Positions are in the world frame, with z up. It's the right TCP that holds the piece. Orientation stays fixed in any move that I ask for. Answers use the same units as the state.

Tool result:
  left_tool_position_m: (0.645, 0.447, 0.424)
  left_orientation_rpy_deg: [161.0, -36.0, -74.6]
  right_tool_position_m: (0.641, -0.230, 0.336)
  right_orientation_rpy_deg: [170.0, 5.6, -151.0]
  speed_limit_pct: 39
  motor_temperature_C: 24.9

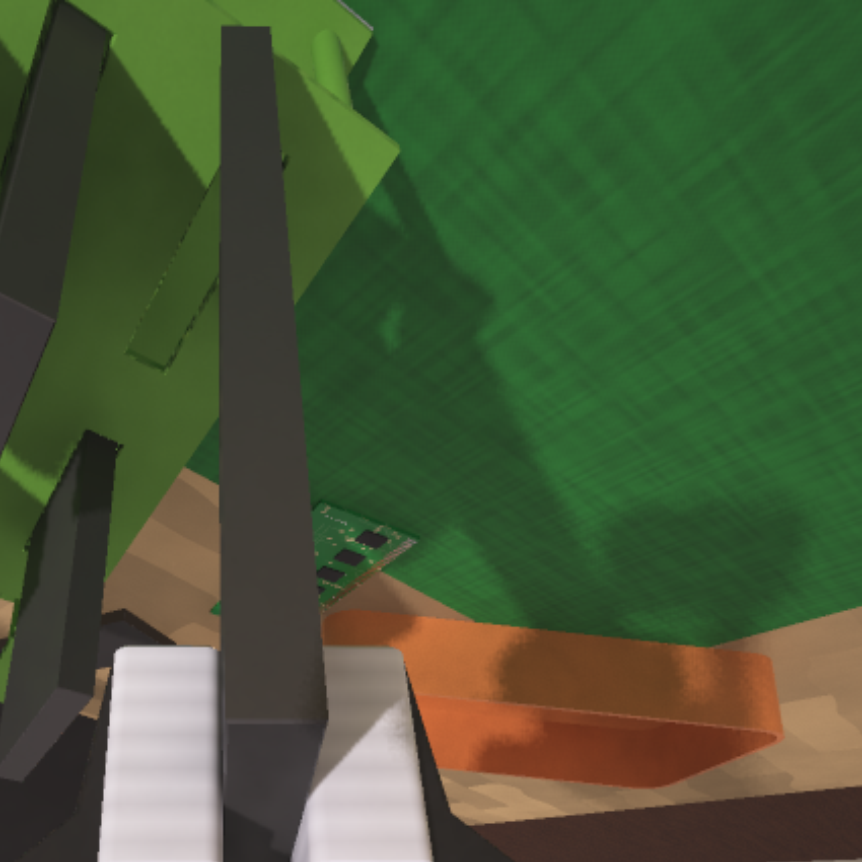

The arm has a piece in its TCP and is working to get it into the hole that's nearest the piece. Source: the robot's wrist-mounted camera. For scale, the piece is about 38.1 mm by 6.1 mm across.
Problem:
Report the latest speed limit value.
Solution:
39%
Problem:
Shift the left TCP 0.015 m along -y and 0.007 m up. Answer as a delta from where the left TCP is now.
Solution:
(0.000, -0.015, 0.007)
